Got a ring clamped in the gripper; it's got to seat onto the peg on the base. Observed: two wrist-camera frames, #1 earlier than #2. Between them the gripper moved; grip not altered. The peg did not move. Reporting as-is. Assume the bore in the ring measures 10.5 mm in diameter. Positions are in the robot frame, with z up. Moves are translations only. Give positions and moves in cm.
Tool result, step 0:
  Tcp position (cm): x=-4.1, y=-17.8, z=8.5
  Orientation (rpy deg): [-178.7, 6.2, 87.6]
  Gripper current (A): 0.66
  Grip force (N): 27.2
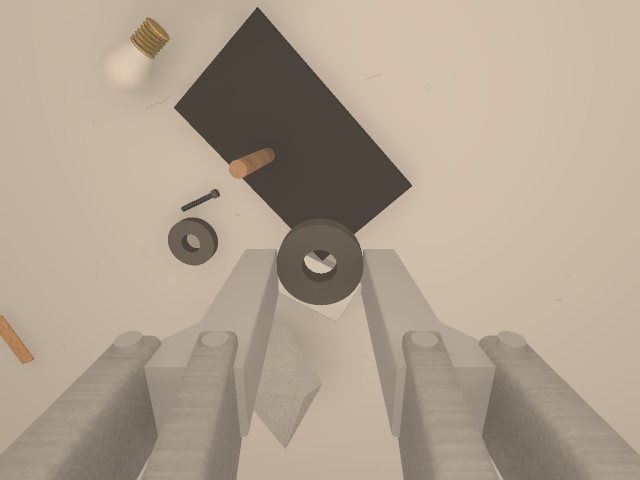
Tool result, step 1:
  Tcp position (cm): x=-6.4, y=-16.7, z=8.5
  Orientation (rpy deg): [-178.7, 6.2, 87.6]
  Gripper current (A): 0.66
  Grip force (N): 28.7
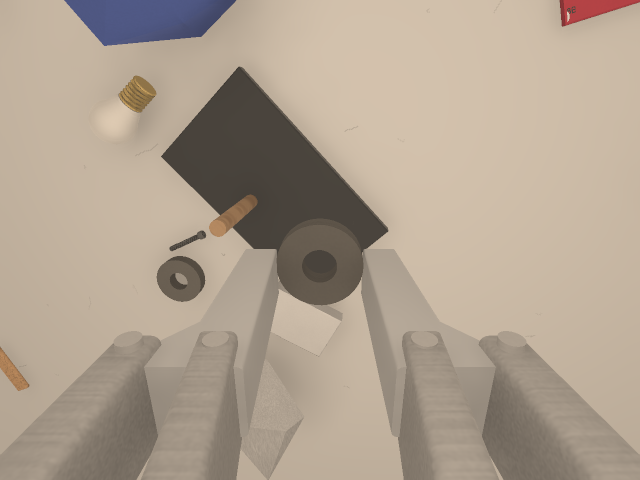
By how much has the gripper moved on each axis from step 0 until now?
x=-2.3, y=1.1, z=0.0

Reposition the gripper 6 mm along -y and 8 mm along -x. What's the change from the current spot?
x=-0.8, y=-0.6, z=0.0

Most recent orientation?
[-178.7, 6.2, 87.6]

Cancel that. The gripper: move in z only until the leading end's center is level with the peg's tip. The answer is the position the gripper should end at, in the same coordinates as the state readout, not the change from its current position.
x=-6.4, y=-16.7, z=5.8
